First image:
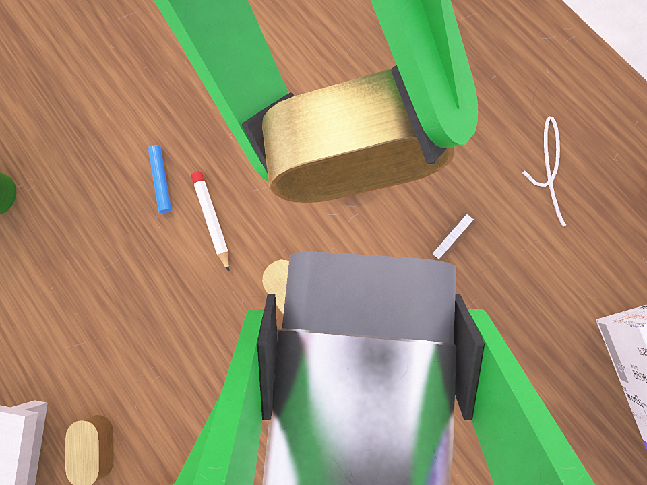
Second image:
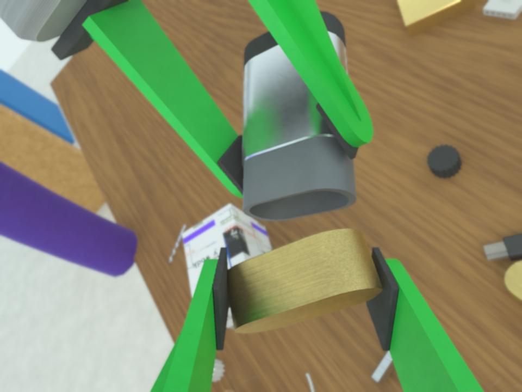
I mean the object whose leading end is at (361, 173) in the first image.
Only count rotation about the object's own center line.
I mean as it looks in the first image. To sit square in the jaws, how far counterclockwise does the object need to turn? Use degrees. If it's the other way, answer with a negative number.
27
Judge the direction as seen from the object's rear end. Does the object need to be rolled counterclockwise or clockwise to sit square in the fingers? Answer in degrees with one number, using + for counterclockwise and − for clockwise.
-27
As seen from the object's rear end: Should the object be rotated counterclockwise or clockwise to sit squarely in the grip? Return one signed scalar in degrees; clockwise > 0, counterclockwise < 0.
27
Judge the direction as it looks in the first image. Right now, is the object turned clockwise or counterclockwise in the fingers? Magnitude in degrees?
27° clockwise
